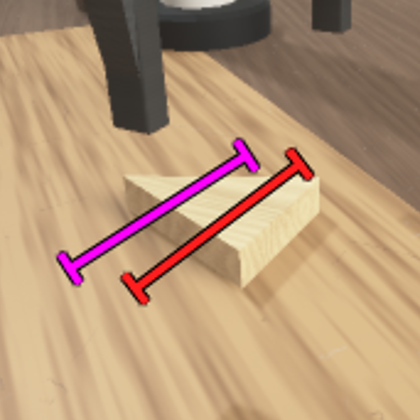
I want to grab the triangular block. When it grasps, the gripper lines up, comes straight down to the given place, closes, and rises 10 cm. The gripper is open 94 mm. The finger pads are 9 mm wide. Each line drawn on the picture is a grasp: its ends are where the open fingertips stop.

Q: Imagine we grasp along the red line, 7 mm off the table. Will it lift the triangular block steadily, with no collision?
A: Yes.
